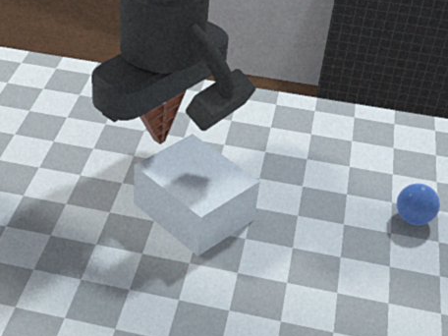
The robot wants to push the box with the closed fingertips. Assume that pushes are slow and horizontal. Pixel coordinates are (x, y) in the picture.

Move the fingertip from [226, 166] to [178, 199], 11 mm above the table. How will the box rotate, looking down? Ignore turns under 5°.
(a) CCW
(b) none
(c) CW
a
